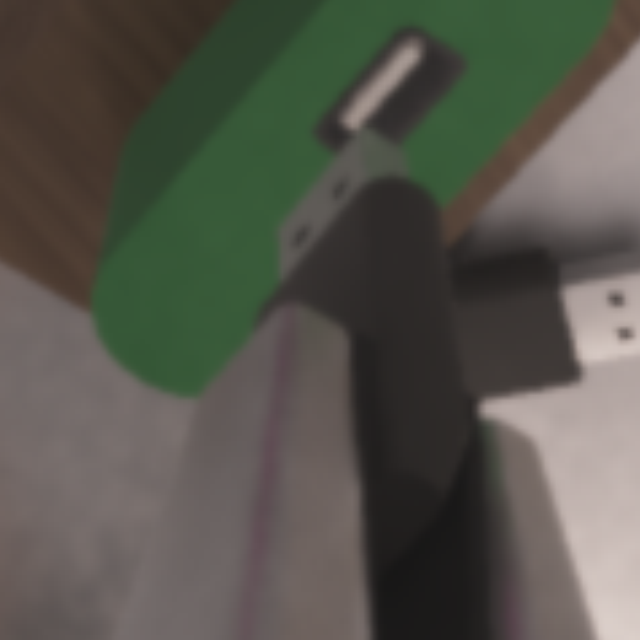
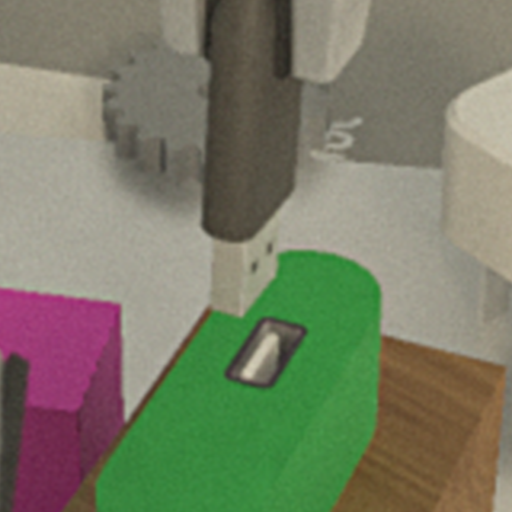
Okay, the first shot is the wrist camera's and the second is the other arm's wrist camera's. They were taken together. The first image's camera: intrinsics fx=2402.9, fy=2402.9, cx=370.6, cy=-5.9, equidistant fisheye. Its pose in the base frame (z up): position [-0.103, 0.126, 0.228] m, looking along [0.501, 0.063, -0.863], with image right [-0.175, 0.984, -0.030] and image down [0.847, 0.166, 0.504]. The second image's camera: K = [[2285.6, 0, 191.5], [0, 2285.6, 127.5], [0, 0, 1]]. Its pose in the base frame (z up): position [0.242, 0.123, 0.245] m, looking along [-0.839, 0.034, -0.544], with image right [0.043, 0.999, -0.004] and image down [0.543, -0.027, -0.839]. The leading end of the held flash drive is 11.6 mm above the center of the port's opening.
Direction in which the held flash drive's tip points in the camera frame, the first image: [-0.04, -0.42, 0.90]
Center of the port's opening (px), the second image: x=266, y=352
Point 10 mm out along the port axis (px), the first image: x=386, y=165
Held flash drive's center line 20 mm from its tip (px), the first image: x=350, y=324
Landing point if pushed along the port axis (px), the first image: x=346, y=113
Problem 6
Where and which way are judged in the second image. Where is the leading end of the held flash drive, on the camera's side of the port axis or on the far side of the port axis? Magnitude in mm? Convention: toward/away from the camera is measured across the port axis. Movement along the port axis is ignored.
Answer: Camera's side, 2.3 mm
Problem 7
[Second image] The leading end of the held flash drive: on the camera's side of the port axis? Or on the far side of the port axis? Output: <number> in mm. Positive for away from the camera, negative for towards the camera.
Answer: -2.3
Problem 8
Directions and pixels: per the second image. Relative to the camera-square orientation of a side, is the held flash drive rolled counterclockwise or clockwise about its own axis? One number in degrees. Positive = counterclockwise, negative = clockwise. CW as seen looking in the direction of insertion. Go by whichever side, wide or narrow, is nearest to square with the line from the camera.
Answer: -20
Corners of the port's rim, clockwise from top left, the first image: x=409, y=33, x=457, y=64, x=369, y=162, x=322, y=133
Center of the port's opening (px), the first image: x=389, y=99
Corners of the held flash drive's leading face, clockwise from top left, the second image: x=244, y=266, x=276, y=275, x=241, y=318, x=208, y=309
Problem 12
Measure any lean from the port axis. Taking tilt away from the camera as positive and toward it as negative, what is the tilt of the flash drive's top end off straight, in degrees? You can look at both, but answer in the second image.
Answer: +6°
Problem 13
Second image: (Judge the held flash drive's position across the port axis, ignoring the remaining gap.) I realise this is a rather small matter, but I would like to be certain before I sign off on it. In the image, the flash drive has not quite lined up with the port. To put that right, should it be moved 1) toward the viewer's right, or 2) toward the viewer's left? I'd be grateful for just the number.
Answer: 1
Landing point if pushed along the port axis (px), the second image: x=242, y=363
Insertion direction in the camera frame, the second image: [0.00, 0.84, 0.54]
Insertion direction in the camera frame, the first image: [0.03, -0.50, 0.86]
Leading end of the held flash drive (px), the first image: x=341, y=190
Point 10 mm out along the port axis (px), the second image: x=267, y=291
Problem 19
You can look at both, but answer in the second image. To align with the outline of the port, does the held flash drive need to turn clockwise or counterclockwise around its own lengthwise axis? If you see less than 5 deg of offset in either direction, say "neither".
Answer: neither
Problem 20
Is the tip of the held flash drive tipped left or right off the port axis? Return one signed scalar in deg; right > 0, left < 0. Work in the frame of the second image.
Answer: -3
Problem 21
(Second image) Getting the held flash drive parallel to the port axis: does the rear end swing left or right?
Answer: Left
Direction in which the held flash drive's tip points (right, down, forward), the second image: [-0.05, 0.89, 0.45]
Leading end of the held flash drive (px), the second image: x=242, y=292
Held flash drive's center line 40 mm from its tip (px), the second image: x=262, y=6
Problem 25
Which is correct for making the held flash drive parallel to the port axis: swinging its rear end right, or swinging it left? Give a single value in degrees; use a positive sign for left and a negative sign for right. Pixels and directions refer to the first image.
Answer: 4
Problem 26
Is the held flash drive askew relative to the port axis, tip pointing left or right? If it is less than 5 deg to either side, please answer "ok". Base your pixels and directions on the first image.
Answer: ok
